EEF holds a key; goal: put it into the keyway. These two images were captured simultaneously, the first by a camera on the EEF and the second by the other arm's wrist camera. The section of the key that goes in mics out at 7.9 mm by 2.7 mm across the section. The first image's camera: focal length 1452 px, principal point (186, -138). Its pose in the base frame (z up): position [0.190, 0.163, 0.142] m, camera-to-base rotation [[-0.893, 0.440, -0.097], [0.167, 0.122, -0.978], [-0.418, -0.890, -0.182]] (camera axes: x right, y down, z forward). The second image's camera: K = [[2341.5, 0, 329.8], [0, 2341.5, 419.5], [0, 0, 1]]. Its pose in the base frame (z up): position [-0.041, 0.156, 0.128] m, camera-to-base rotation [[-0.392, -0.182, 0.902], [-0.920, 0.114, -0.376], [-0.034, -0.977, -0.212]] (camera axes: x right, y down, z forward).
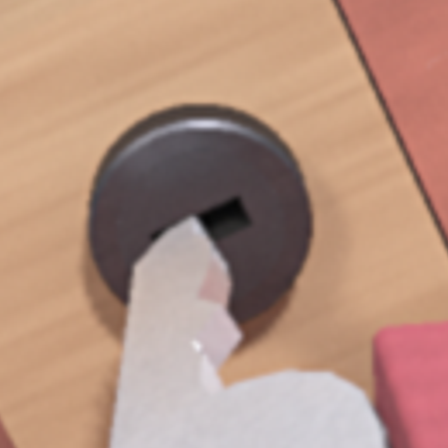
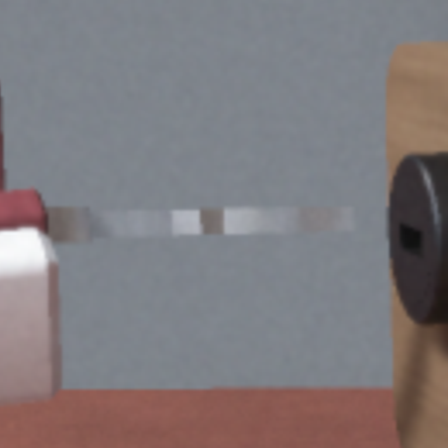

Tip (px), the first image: (189, 237)
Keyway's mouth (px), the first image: (201, 229)
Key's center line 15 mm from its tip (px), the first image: (184, 332)
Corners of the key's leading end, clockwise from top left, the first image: (167, 231), (193, 216), (211, 243), (185, 258)
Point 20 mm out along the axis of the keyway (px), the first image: (217, 353)
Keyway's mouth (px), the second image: (411, 240)
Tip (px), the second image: (350, 218)
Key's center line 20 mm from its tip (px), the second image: (167, 222)
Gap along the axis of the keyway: 7 mm
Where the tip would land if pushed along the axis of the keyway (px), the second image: (410, 214)
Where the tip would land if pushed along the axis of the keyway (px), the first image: (185, 201)

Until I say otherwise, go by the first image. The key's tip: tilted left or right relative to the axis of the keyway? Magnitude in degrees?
Right, 4°

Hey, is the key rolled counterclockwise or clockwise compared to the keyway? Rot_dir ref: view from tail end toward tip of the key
Counterclockwise

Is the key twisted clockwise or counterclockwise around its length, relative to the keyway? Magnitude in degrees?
Counterclockwise, 7°

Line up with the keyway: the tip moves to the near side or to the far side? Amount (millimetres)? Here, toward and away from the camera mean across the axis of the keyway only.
Far side, 3 mm

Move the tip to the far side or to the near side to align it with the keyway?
Far side

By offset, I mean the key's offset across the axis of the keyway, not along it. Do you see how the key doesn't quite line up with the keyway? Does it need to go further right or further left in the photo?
It needs to go further right.

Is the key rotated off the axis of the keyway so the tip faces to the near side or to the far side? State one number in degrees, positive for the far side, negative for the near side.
+1
